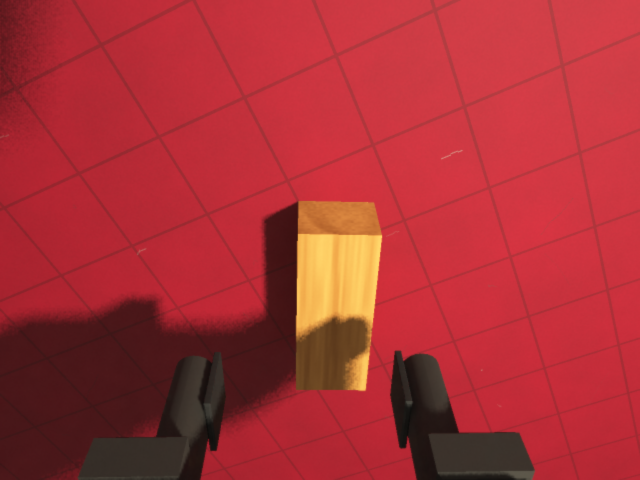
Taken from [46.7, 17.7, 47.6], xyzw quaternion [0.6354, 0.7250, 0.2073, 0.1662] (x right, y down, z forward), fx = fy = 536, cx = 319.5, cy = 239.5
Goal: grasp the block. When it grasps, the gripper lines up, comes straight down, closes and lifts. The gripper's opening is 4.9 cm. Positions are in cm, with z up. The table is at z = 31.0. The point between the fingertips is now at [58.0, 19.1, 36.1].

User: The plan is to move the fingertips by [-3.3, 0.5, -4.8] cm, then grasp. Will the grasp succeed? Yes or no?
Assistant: Yes
